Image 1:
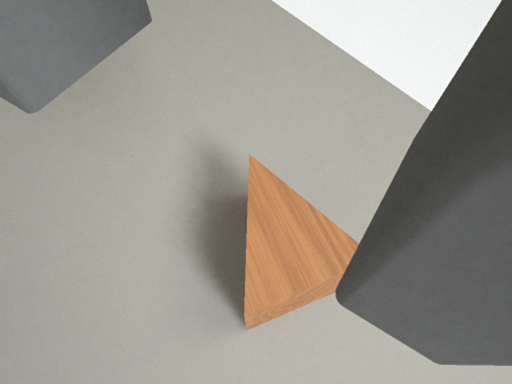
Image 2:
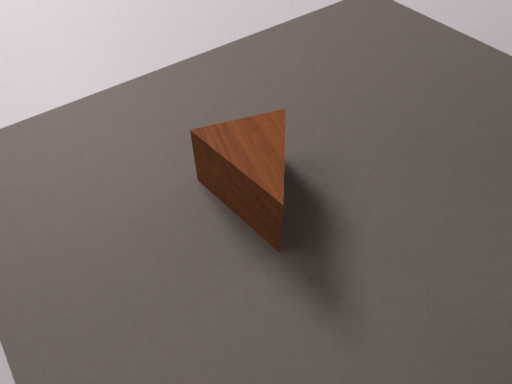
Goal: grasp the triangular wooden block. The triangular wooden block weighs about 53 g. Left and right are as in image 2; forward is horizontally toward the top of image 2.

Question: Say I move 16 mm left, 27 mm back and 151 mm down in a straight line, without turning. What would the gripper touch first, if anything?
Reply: The triangular wooden block
